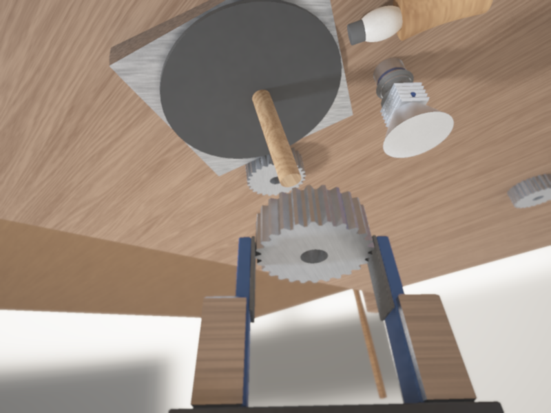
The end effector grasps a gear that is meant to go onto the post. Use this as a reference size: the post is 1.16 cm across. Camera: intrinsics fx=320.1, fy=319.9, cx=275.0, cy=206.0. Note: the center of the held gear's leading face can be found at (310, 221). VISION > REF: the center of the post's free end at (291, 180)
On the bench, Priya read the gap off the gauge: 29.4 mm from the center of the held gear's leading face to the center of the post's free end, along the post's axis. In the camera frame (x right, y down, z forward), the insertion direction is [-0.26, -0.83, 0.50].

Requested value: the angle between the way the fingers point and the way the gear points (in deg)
0°
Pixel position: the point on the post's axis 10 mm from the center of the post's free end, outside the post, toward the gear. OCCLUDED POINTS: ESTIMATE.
(296, 195)
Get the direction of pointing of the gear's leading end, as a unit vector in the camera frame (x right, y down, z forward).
[-0.02, -0.77, 0.63]
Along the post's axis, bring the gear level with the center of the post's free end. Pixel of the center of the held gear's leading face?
(292, 173)
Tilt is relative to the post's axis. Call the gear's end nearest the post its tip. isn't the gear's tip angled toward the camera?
no
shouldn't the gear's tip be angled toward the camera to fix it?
yes
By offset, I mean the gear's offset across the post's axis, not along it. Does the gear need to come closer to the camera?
No.
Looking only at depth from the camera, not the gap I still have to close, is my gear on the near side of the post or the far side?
It's on the near side.
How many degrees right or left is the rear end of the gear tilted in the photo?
11° left.
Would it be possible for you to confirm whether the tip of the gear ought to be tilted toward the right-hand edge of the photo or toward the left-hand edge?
It ought to be tilted toward the left-hand edge.
